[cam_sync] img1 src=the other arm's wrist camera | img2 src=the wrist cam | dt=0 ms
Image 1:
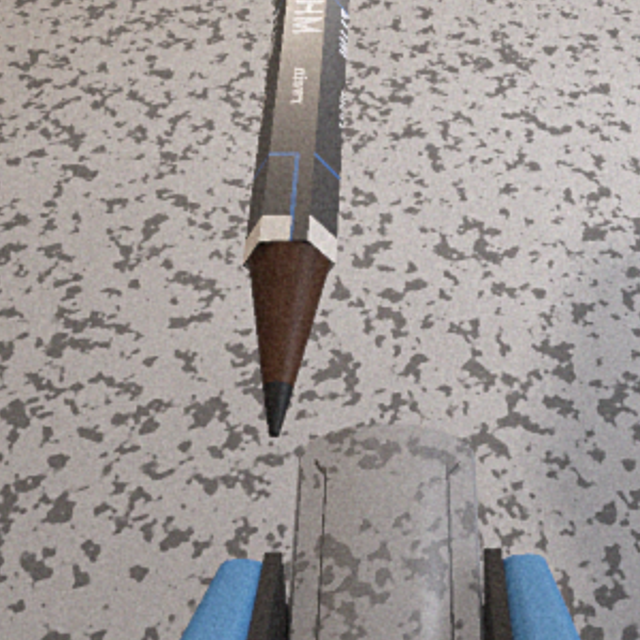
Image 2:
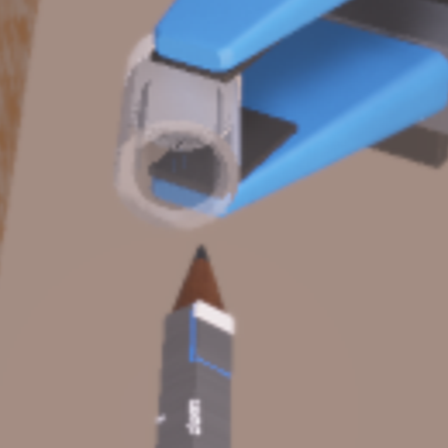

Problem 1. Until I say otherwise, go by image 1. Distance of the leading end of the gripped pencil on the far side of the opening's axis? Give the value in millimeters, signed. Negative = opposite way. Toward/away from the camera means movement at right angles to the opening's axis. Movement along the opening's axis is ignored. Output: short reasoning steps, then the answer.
Image 1: leading end at (273, 435), opening at (387, 461)
Image 2: leading end at (201, 248), opening at (176, 176)
Let g be the gap along the axis, d the offset away from image 1's camera, and s the offset to the right in image 1
s ≈ -11.8 mm
In image 1 it looks 2.6 mm out along the axis: 0.92 g - 0.39 d - 0.03 s = 2.6
In image 2 it looks 4.4 mm across the axis (right is positive): -0.99 d - 0.14 s = 4.4
Solving: g = 1.3 mm, d = -2.8 mm
Answer: -2.8
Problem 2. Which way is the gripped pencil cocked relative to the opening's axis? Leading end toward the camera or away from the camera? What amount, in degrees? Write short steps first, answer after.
Leading end at (273, 435)
50 mm back along its center line: (304, 93)
If it were straight, that would be at (305, 92)
The difference has a component of 0.5 px away from the camera
At about 5.47 px/mm, that's 0.5 / 5.47 = 0.1 mm
Its rear end leans asin(0.1 / 50) = 0° that way
Answer: 0 deg
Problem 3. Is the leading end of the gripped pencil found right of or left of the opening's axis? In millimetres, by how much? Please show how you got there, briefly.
Leading end at (273, 435), opening at (387, 461)
Gap along the axis ≈ 1.3 mm
Pushed straight in, it lands at (272, 447)
Its miss has a component of 115.1 px left
Scale that way ≈ 9.76 px/mm
Offset = 115.1 / 9.76 = 11.8 mm
Answer: Left, 11.8 mm
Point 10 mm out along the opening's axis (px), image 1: (388, 377)
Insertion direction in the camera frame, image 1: [0.02, 0.81, -0.58]
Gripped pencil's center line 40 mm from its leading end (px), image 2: (194, 416)
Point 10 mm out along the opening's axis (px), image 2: (174, 212)
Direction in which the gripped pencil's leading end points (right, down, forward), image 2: [0.03, -0.63, 0.78]
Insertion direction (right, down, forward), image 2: [0.03, -0.63, 0.78]
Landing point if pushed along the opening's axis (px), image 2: (201, 243)
